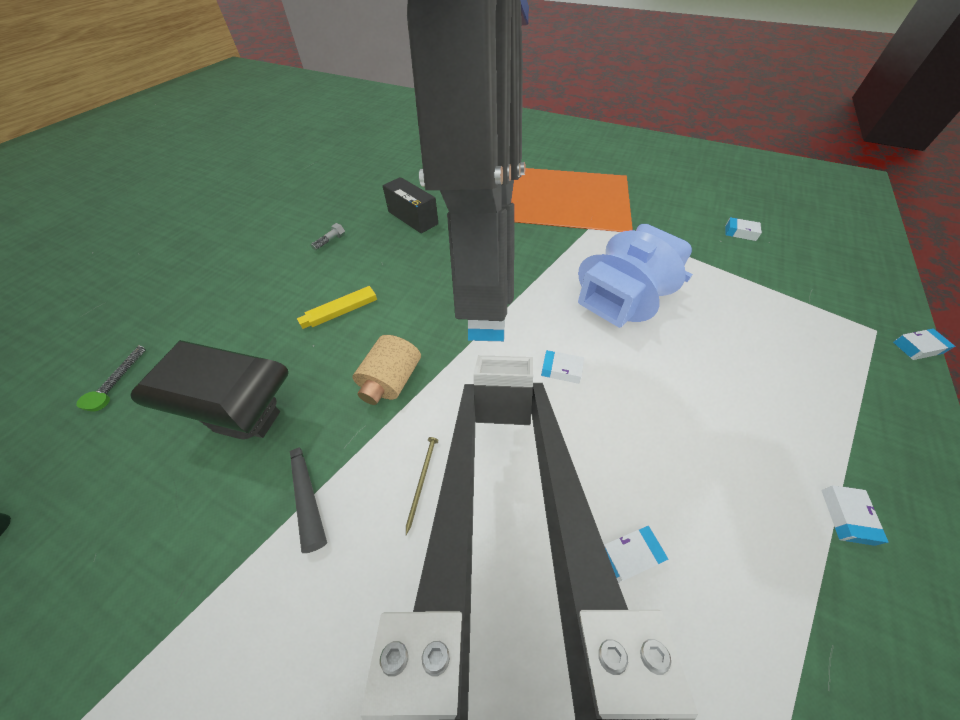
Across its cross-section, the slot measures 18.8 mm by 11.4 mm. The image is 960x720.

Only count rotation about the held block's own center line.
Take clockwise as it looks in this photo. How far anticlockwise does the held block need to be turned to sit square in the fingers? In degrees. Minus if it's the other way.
-8.5
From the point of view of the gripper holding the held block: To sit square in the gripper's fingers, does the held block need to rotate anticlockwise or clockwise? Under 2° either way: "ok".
clockwise
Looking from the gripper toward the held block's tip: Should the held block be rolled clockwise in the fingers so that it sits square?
yes
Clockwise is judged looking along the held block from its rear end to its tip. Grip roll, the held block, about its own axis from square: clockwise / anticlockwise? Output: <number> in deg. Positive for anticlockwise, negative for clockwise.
8.5
